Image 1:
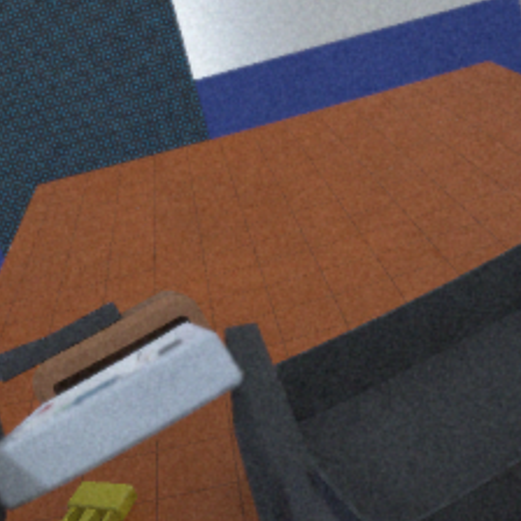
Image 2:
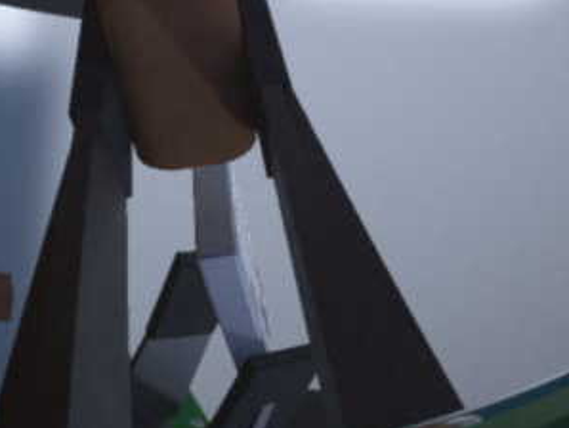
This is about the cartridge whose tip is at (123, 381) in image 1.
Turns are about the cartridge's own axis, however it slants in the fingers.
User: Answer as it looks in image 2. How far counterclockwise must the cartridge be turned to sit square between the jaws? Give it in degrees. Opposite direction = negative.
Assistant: 22
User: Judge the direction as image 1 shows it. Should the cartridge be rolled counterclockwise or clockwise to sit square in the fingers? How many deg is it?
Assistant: Clockwise, 22°
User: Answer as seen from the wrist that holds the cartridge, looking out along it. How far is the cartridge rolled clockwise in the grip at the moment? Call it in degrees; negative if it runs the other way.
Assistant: -22
